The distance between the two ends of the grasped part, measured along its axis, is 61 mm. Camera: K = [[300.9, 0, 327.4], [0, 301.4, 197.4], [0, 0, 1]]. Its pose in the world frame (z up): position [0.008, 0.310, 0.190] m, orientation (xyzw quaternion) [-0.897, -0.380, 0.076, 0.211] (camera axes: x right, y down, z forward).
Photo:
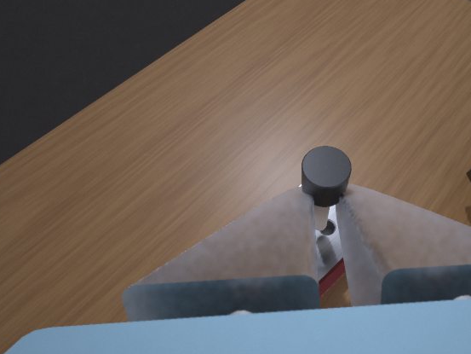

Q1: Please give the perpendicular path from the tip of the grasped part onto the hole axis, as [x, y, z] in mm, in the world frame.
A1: [1.4, 4.9, 0.0]
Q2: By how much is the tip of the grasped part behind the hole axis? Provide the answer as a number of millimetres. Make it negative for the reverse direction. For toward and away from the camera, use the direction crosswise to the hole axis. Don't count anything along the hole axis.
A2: -2.5
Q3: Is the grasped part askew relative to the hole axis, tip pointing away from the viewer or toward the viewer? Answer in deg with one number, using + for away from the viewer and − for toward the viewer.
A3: -1
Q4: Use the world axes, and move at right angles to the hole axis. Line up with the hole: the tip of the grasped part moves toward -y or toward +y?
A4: +y
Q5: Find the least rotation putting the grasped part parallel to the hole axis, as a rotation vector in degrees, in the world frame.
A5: [2, -1, 0]
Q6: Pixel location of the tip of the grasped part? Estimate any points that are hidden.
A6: (319, 224)
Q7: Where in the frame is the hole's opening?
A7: (327, 227)
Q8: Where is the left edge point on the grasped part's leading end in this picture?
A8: (314, 224)
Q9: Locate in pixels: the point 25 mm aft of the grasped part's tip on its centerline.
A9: (321, 205)
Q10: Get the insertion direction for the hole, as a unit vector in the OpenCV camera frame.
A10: [-0.02, 0.44, 0.90]
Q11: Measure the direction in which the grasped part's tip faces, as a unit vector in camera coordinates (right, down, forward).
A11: [-0.07, 0.44, 0.89]
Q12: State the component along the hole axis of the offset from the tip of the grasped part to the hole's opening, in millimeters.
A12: 10.0
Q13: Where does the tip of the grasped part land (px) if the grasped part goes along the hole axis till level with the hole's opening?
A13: (319, 230)
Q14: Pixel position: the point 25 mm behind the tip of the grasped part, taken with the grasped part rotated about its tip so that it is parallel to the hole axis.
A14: (319, 206)
